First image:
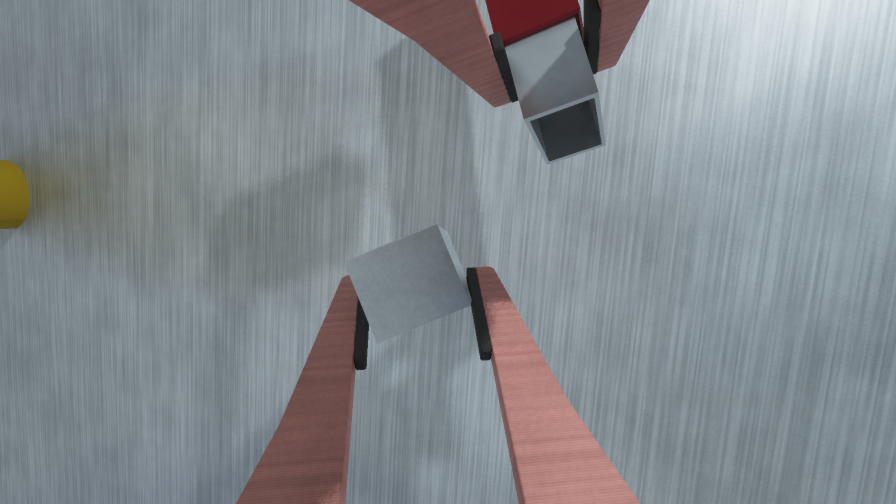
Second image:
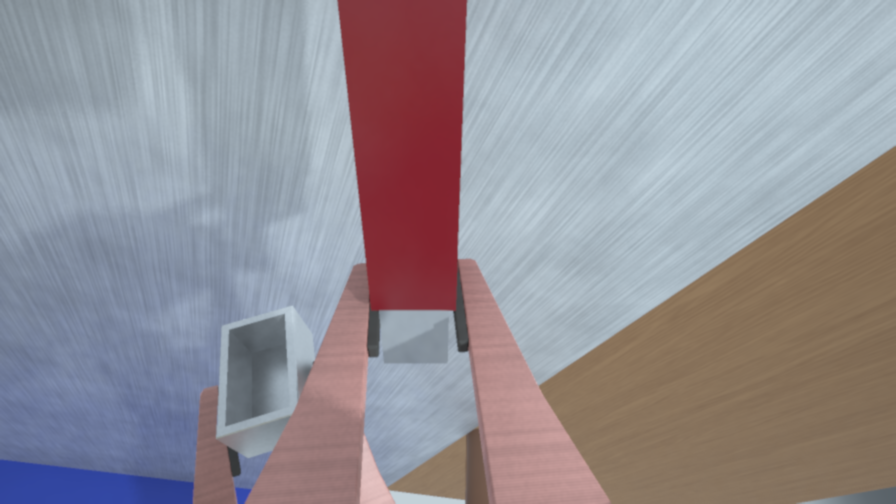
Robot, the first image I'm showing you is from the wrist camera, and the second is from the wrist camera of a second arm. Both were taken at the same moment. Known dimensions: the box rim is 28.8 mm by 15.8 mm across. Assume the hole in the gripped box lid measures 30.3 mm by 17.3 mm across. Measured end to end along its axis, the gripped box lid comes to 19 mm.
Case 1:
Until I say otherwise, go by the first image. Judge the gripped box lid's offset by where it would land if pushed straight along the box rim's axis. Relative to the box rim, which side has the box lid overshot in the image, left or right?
Left
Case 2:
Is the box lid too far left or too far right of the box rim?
left
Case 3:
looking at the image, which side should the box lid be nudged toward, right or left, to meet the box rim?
right
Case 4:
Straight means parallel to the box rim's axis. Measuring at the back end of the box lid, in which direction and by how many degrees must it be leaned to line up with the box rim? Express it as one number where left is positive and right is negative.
+10.3°
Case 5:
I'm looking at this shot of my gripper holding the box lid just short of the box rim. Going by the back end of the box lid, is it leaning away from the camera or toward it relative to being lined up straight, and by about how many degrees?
Away from the camera, 13.9°
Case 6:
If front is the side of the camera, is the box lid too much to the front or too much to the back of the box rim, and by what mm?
Too much to the back, 8.2 mm.
